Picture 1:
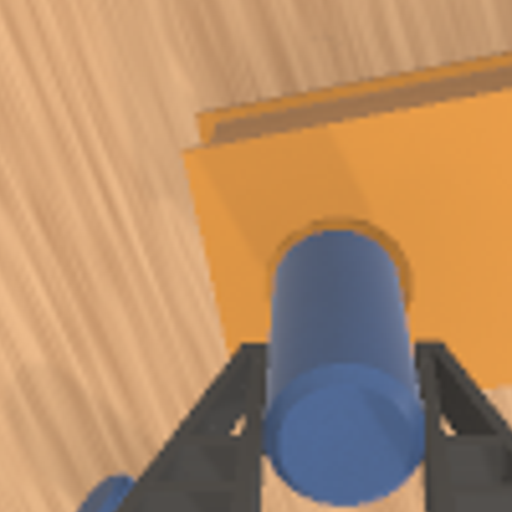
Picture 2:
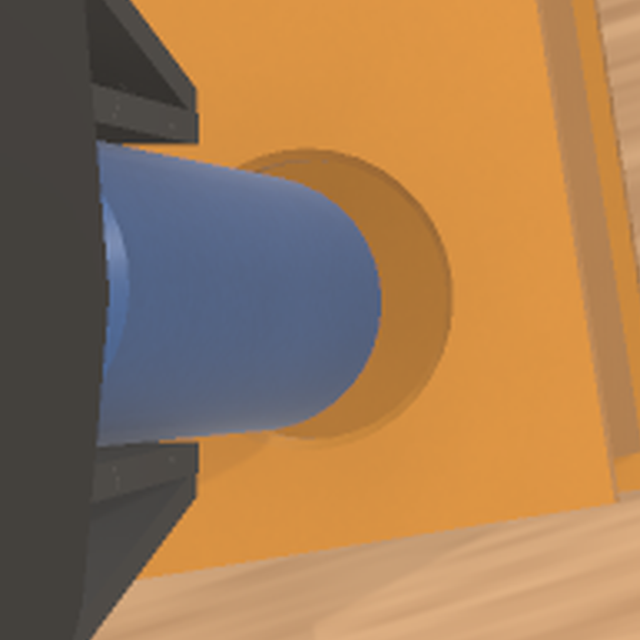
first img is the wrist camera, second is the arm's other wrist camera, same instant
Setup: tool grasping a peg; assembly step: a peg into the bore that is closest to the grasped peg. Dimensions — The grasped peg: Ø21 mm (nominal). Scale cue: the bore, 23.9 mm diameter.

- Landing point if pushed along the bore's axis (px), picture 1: (335, 276)
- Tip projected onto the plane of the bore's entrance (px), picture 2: (281, 304)
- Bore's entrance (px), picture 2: (305, 299)
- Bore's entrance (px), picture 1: (337, 288)
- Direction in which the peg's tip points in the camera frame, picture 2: [0.08, 0.02, 1.00]
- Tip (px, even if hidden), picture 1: (335, 285)
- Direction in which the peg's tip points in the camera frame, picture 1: [0.08, -0.42, 0.90]
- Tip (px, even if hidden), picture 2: (265, 303)
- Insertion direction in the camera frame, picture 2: [0.07, 0.02, 1.00]
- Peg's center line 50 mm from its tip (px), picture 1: (343, 425)
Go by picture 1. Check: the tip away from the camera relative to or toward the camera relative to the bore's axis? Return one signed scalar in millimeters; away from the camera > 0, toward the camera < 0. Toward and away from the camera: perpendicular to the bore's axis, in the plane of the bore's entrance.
-2.1
